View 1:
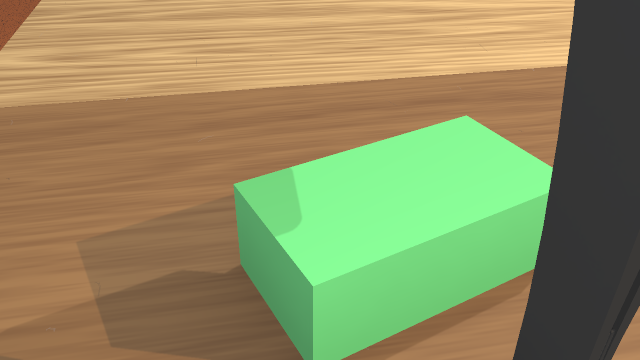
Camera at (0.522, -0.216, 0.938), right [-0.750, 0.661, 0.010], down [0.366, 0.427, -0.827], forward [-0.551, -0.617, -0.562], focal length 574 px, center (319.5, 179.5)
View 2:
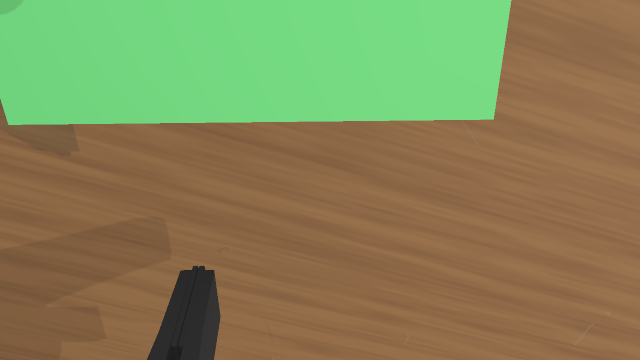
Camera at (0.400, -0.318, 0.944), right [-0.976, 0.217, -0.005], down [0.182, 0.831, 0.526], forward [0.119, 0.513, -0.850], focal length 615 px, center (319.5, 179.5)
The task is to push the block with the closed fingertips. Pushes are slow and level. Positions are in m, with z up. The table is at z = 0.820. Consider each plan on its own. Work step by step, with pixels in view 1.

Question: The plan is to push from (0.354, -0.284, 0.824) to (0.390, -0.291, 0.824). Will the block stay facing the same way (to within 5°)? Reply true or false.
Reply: Center of mass: (401, 224)
Path: (550, 189) to (469, 222)
The line of the push goes through the center of mass.
That leaves almost no lever to turn it.
Answer: true

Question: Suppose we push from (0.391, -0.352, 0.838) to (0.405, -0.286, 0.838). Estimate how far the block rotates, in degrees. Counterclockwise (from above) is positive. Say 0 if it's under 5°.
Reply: Center of mass: (401, 224)
Path: (339, 118) to (461, 216)
Looking along the push, its line passes 0.015 m left of the center of mass.
Pushing on the left turns it clockwise.
Answer: -37
